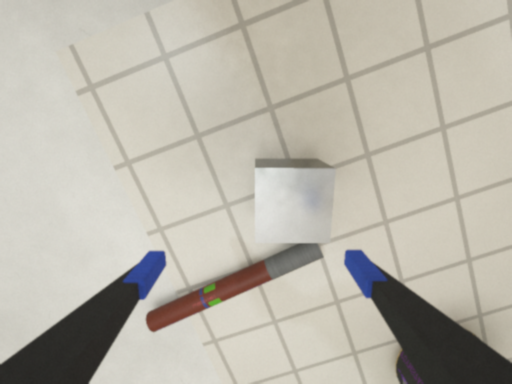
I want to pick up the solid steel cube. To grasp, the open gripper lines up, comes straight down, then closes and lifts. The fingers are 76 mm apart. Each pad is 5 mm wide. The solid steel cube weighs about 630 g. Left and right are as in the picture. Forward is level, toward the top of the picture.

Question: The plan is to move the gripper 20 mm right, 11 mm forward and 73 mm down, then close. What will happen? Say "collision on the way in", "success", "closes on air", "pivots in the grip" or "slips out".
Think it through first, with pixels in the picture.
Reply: Open fingertips: (229, 191) and (340, 190)
Their height above the table: 9 mm
Way in: clear.
The fingers overlap it by 35 mm from their tips.
Width at the pads: 42 mm
Once gripped, the pads press on it head-on.
Weight: about 630 g
Center of mass: (289, 196), 1 mm horizontally from the middle of where it's gripped
The pads can hold that.
Answer: success

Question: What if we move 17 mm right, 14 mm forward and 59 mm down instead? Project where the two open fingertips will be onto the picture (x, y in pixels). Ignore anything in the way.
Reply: (221, 192) and (343, 191)

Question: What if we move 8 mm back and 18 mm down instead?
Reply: (178, 256) and (331, 255)

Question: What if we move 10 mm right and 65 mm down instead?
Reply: (211, 211) and (327, 210)

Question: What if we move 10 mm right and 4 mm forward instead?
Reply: (189, 250) and (368, 249)

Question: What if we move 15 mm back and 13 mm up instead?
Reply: (159, 308) and (351, 307)

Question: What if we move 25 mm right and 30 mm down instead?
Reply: (230, 230) and (371, 230)

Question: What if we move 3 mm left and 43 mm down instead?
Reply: (184, 223) and (315, 222)
